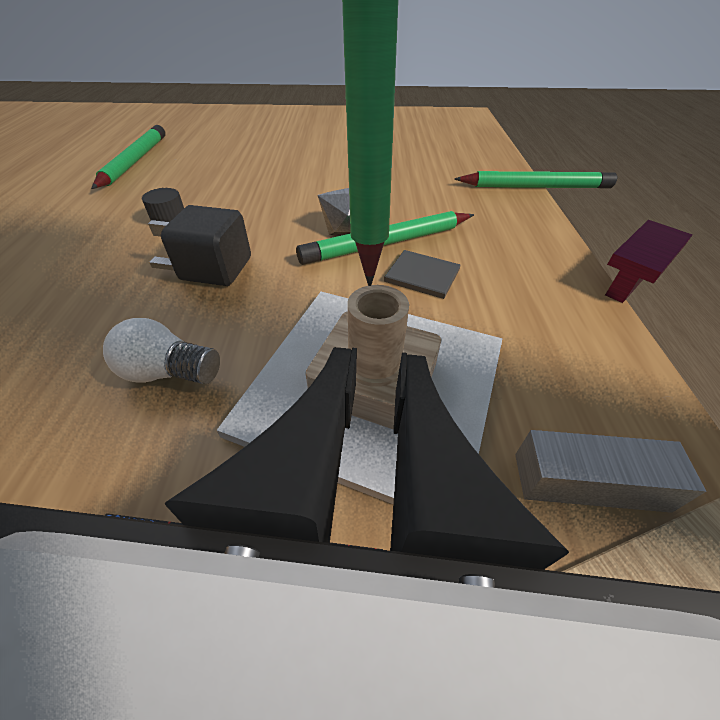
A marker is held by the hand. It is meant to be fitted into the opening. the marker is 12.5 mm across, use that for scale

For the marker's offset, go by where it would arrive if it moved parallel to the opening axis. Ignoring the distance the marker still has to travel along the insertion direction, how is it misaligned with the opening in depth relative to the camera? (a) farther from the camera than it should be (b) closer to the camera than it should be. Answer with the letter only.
a
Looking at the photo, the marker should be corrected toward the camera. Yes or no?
Yes
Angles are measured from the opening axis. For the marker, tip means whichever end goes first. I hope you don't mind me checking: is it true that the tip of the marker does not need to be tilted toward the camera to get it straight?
Yes
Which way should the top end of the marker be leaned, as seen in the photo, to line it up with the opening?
Right
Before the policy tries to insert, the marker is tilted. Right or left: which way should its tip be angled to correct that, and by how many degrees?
Left, 2 degrees
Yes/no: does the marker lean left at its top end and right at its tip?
yes
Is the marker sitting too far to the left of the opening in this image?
Yes
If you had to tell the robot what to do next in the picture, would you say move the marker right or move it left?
I'd say move it right.
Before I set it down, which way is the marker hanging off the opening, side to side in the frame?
Left
